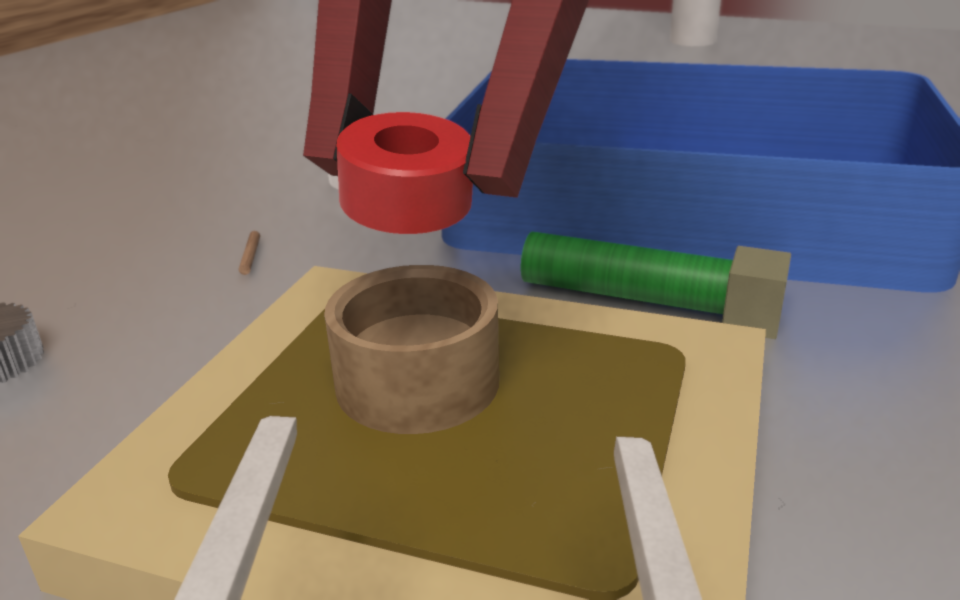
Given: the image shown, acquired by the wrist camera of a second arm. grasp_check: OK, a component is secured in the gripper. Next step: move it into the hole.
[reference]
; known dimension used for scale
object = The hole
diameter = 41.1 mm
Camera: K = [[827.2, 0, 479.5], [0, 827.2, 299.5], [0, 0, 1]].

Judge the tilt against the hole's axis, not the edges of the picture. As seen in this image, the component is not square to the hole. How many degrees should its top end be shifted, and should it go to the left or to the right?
4 degrees, to the left
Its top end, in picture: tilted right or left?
right
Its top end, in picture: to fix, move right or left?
left
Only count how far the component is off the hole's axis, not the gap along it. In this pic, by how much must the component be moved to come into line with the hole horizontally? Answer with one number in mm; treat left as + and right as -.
+0.7 mm
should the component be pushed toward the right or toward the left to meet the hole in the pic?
toward the left
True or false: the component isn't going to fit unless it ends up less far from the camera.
True
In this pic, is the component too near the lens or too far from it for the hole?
Too far
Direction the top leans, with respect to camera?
Toward the camera.
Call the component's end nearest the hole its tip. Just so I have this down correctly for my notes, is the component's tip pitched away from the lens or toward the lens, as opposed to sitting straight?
Away
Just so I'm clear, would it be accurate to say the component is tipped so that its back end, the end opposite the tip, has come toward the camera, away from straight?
Yes
